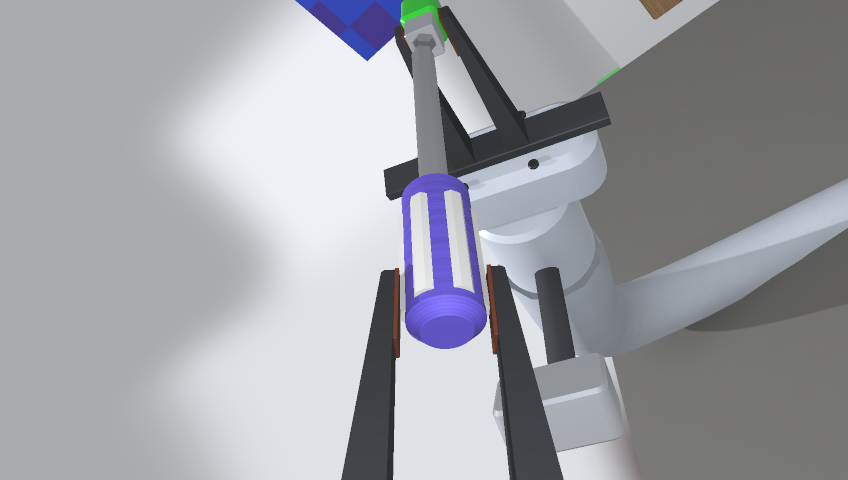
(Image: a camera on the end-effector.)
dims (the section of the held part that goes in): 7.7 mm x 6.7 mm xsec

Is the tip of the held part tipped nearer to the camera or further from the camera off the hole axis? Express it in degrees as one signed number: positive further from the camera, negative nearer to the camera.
0.9

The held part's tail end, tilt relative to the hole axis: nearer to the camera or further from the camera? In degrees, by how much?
nearer, 0.9°

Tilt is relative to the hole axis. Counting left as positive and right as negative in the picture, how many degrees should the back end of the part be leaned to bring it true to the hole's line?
2.0°

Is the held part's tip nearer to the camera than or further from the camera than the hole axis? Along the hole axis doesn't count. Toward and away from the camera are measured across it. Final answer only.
nearer

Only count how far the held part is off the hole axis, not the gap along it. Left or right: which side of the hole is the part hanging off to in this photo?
left

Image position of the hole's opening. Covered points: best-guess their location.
[424, 44]

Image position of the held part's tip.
[422, 54]

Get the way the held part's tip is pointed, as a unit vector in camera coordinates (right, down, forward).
[-0.04, -0.70, 0.72]

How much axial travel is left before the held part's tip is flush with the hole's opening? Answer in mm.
10 mm

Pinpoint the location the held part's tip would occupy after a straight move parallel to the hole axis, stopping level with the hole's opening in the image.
[422, 40]

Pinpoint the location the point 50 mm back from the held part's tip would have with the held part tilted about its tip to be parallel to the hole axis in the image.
[424, 142]
